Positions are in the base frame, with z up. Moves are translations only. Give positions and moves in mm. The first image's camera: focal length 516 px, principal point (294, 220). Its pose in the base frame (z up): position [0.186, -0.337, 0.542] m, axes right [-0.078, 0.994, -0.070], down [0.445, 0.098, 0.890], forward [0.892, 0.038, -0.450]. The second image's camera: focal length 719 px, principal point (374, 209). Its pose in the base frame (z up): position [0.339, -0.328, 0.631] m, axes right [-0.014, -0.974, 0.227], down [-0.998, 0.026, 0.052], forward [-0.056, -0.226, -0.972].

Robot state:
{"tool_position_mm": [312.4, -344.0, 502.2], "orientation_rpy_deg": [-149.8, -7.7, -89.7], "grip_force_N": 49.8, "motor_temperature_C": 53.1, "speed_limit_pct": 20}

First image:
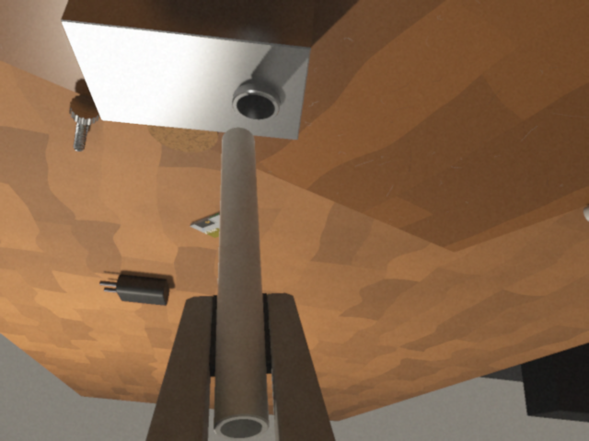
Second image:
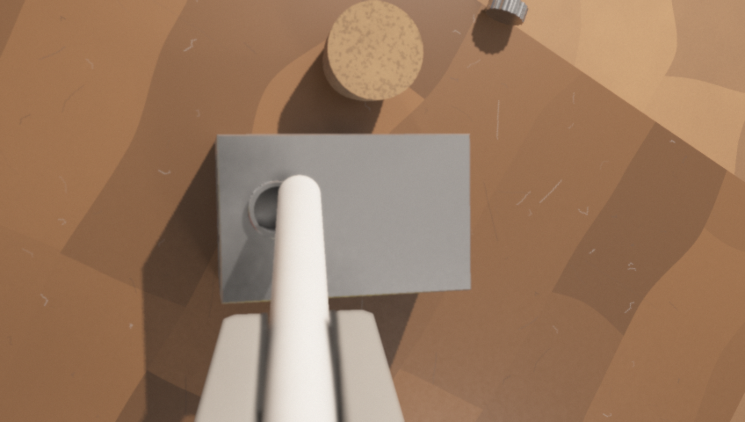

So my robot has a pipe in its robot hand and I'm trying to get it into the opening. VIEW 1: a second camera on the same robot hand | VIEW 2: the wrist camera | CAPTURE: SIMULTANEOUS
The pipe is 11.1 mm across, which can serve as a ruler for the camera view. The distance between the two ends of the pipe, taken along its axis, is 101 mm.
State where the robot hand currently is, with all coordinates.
[312.4, -344.0, 502.2]

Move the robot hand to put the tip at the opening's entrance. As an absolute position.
[307.9, -339.3, 490.7]
